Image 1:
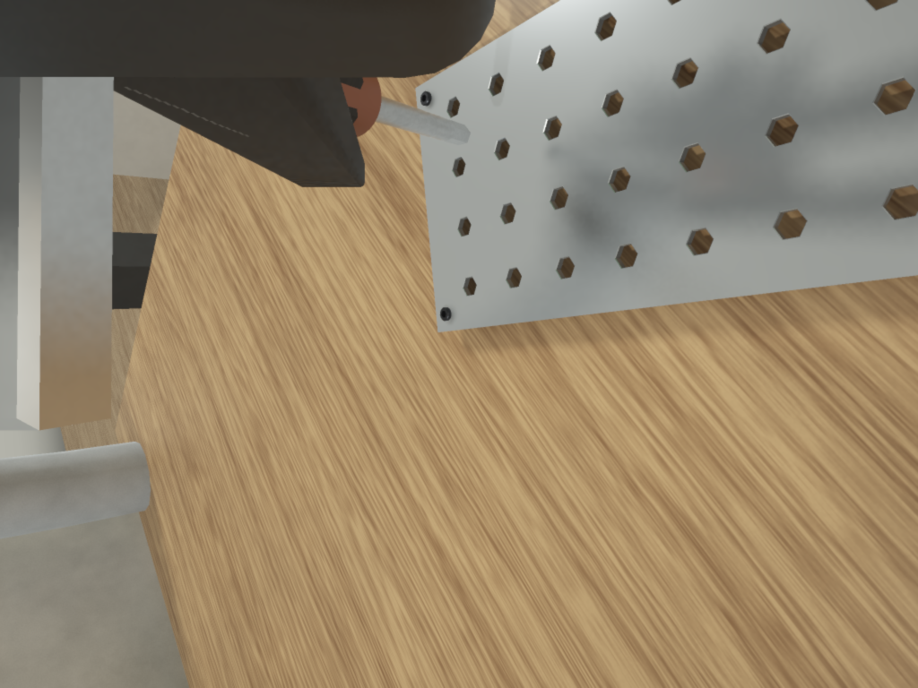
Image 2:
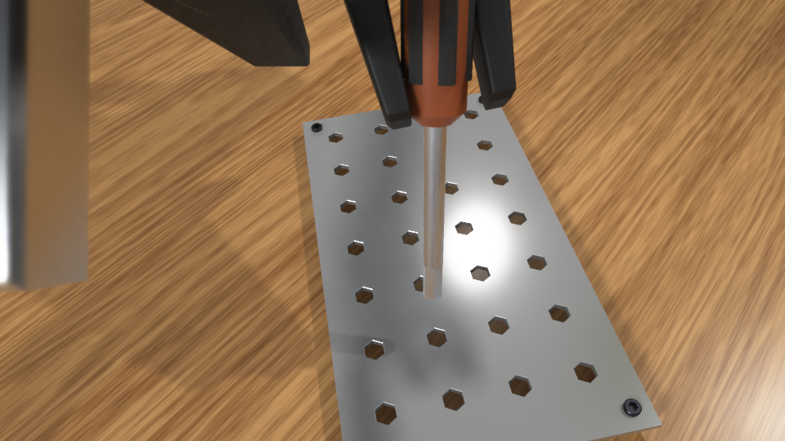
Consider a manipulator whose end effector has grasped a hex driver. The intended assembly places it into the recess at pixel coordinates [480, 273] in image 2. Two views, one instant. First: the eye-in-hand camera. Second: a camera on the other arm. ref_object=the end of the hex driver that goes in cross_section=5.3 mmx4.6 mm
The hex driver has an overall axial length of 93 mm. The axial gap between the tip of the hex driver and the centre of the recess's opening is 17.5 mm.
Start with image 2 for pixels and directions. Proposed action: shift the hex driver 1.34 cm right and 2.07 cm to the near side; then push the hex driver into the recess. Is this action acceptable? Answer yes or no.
No. That move goes the wrong way. Swing the hex driver's tail end 23.7 deg to the near side, pivoting on its tip. Shift the hex driver 1.34 cm right and 2.07 cm to the far side. Then slide it straight in.

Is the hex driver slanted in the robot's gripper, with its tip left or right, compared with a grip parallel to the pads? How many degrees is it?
Left, 10.1 deg
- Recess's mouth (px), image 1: [558, 198]
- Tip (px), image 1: [462, 135]
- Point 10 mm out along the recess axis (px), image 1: [532, 194]
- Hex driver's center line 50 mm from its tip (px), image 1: [352, 100]
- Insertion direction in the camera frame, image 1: [0.75, -0.07, 0.65]
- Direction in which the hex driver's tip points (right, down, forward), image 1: [0.43, -0.16, 0.89]
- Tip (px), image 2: [432, 295]
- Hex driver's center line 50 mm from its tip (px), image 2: [435, 112]
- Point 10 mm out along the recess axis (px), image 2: [482, 253]
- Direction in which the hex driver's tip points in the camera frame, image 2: [0.02, 0.90, 0.44]
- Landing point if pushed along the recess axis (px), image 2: [432, 328]
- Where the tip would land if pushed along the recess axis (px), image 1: [509, 144]
